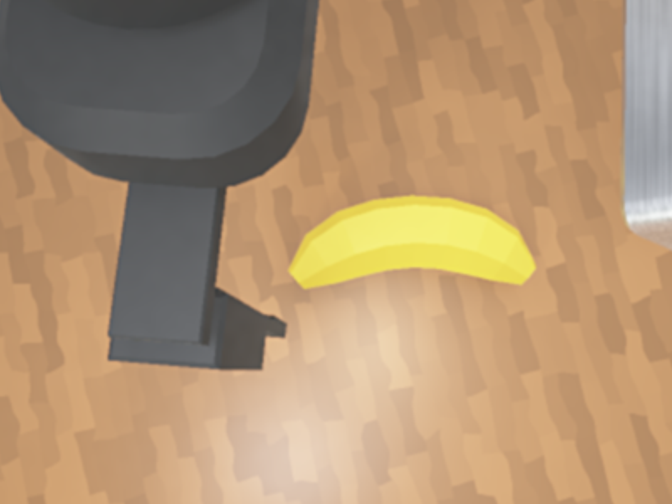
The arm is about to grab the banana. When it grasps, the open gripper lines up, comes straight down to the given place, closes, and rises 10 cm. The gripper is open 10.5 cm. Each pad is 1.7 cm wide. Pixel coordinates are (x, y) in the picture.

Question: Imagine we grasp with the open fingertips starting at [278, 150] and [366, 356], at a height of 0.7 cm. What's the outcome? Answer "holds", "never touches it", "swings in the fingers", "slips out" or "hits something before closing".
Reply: holds
